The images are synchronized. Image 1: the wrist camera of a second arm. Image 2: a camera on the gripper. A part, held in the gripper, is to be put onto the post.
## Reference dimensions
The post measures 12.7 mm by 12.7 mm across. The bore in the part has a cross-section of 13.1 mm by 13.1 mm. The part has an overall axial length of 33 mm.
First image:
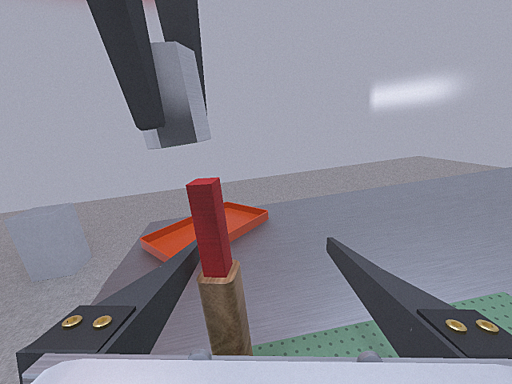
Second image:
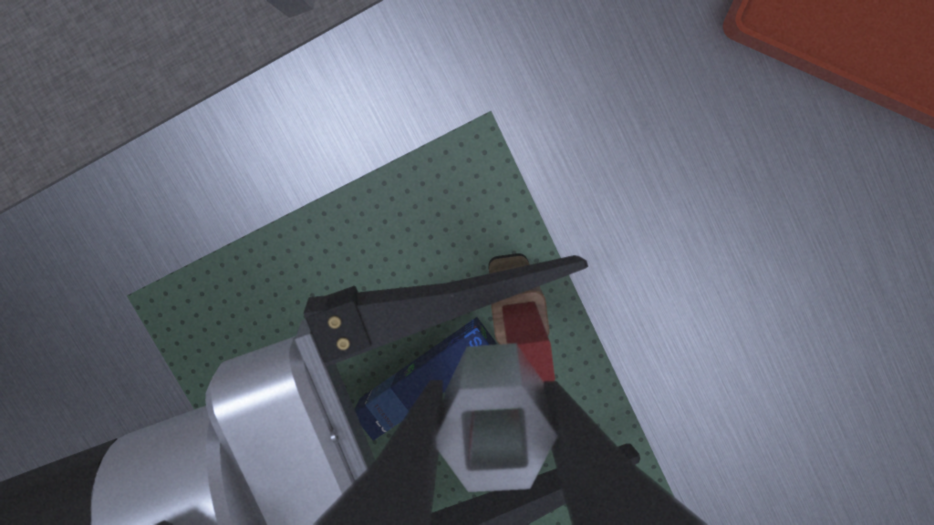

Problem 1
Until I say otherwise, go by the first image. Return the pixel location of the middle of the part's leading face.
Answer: (180, 144)
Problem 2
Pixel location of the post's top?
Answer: (203, 181)
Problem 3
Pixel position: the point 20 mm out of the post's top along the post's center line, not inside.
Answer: (195, 138)
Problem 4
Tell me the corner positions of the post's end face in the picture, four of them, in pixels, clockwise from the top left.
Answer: (184, 185), (196, 178), (220, 177), (210, 184)
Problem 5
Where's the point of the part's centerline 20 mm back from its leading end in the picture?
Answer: (168, 91)
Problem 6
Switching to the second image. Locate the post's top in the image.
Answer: (531, 364)
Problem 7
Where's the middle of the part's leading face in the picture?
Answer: (494, 385)
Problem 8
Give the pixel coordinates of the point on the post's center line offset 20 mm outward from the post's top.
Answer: (537, 389)
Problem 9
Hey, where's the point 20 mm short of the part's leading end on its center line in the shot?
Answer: (494, 415)
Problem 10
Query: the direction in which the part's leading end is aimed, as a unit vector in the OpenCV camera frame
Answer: [0.05, -0.13, 0.99]
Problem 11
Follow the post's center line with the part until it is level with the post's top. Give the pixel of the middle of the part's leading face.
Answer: (493, 362)
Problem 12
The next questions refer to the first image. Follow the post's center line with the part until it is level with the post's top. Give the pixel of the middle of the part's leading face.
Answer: (189, 187)
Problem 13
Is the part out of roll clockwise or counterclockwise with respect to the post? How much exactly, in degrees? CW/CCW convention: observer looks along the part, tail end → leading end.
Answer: 3° clockwise
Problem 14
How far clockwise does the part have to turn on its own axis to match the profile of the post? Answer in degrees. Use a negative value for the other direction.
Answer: -3
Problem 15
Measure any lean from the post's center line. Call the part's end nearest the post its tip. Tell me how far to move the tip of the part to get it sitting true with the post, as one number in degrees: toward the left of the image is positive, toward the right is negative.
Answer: 2°
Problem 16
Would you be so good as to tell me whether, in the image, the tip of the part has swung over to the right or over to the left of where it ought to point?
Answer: It has swung 2° over to the right.
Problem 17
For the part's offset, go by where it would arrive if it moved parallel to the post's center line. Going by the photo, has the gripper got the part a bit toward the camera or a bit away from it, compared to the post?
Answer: A bit toward the camera, 8.8 mm.
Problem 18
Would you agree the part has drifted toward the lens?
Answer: Yes
